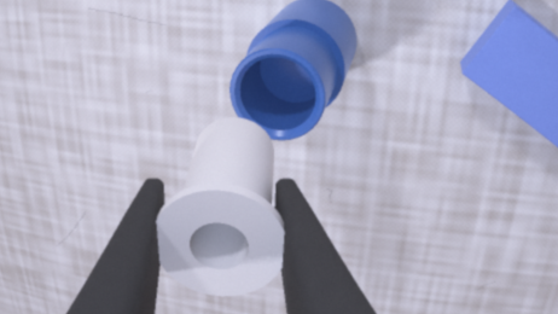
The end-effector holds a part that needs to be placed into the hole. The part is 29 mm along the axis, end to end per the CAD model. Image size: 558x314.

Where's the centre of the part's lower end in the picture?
(234, 152)

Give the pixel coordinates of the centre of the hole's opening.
(276, 96)

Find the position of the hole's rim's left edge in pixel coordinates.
(238, 92)

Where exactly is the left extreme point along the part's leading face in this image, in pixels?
(195, 152)

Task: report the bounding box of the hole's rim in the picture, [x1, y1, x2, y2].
[239, 58, 315, 132]

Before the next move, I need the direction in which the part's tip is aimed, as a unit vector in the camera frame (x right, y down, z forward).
[0.04, -0.41, 0.91]

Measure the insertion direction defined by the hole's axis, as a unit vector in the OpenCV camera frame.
[0.25, -0.36, 0.90]

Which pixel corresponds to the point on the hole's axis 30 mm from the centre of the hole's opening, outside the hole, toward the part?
(241, 149)

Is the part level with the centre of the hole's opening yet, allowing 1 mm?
No

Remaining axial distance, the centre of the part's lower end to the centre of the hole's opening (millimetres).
32.3 mm

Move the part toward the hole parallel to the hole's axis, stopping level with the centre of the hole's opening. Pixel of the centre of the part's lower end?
(274, 94)

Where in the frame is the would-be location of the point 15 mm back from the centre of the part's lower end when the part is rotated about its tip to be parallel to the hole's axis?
(209, 190)

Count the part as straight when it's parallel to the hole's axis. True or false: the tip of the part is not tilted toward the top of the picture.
False

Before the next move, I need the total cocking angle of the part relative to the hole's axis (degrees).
13
